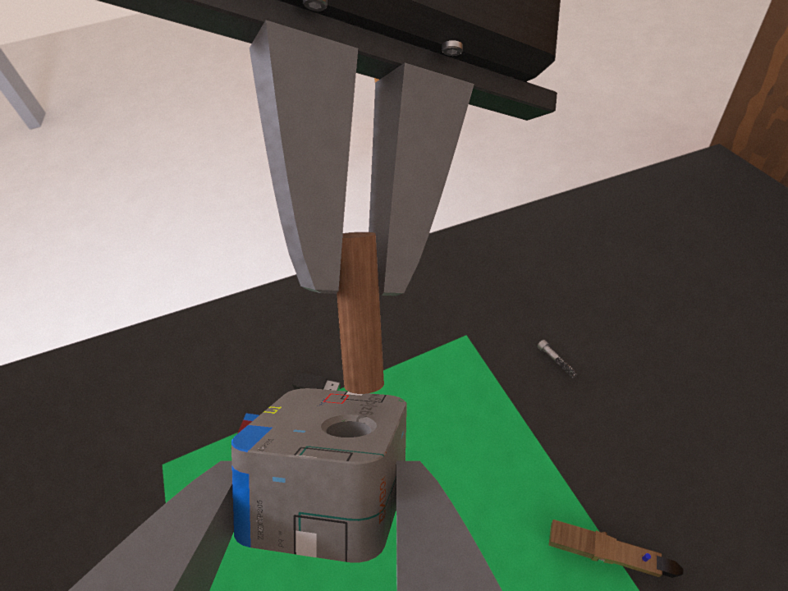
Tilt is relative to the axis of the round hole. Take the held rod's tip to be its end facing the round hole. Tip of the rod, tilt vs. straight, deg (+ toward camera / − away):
-6°

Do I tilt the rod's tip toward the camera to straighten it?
Yes.

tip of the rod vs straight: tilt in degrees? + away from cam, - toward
+6°

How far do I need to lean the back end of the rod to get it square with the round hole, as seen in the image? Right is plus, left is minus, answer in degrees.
4°

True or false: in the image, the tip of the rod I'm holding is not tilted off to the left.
True

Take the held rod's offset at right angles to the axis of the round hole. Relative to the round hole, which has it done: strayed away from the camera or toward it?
away

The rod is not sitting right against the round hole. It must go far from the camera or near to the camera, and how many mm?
Near to the camera, by 13 mm.

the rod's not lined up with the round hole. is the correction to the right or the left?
to the left
